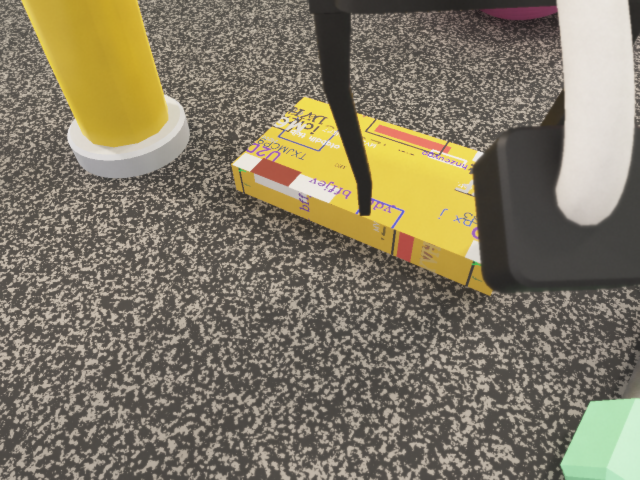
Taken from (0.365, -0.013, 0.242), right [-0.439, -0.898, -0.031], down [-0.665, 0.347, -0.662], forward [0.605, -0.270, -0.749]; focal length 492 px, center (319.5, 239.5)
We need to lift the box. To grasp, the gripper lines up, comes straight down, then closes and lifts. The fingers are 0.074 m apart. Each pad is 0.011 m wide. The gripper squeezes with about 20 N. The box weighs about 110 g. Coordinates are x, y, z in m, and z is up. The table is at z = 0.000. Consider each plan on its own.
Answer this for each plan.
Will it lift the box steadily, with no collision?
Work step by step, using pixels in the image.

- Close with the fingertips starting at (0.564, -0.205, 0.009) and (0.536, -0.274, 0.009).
Open fingertips: (451, 176) and (554, 168)
Their height above the table: 0.009 m
Way in: a finger hits the box at (446, 154).
Answer: No.

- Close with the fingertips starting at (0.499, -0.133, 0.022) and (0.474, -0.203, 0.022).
Open fingertips: (419, 265) and (546, 252)
Their height above the table: 0.022 m
Way in: clear.
The fingers overlap it by 0.002 m from their tips.
They meet a corner or a slope.
That's too steep for friction to hold.
Answer: No.
